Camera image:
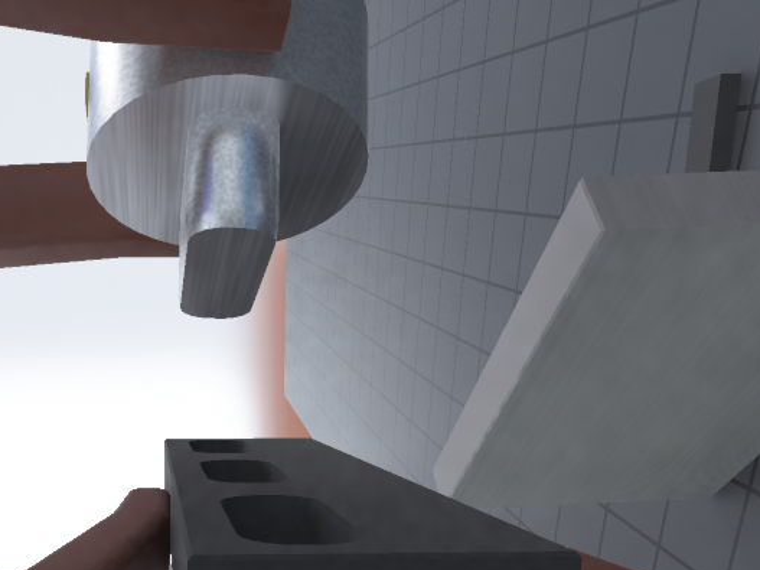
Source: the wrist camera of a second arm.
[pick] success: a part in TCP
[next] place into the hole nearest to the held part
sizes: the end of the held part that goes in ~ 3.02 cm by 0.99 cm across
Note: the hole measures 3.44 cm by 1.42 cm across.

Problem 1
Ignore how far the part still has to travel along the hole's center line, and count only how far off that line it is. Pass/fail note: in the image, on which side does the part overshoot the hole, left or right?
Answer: Left
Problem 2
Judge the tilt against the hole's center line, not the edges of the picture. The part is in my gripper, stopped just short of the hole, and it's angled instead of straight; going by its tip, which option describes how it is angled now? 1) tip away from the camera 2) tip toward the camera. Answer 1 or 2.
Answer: 2
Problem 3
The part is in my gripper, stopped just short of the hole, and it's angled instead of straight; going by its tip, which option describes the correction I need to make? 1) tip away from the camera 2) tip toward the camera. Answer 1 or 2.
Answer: 1
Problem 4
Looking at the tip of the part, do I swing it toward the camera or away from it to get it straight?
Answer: Away
